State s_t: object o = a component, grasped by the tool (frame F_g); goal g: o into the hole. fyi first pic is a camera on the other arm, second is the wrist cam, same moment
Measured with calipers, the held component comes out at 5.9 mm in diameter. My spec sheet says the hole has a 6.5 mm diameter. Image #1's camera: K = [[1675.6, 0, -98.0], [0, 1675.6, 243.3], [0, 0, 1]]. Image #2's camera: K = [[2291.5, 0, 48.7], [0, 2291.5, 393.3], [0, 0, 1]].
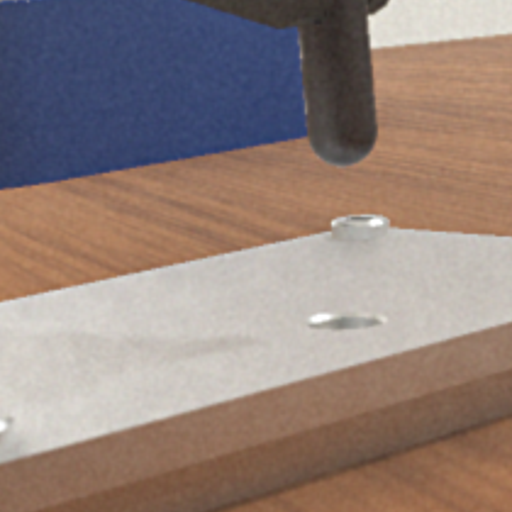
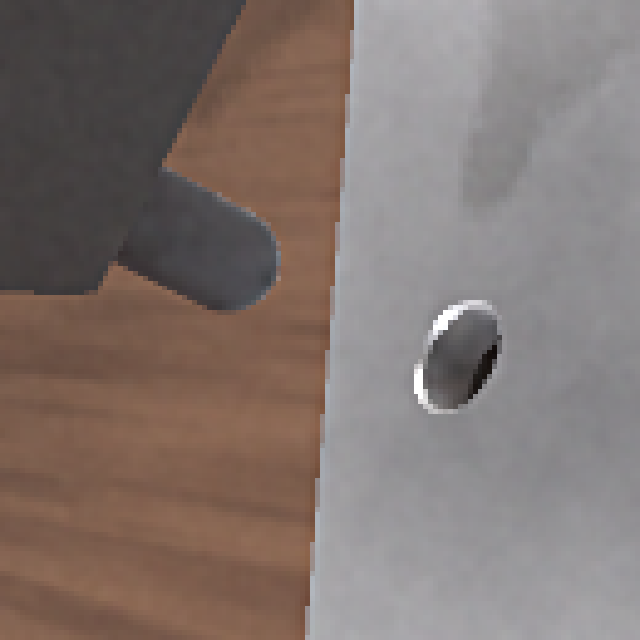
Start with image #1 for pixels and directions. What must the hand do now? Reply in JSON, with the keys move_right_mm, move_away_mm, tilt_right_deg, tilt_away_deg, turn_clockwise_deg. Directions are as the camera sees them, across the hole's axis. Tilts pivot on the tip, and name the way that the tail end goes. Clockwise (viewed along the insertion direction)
{"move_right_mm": -0.8, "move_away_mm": 0.2, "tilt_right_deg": 1, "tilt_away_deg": 1, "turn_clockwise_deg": 0}
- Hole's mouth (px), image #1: [345, 321]
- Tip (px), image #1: [345, 165]
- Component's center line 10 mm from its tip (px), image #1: [335, 49]
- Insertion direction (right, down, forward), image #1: [0.10, 0.99, 0.14]
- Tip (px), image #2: [267, 280]
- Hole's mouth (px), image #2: [457, 356]
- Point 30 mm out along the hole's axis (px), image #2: [36, 154]
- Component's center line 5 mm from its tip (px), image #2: [197, 244]
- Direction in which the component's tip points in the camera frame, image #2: [0.81, 0.37, 0.45]
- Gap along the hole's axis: 14 mm
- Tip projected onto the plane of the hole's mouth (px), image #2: [448, 366]
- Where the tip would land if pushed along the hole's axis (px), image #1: [354, 321]

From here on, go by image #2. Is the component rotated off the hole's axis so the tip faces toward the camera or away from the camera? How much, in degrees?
Toward, 1°
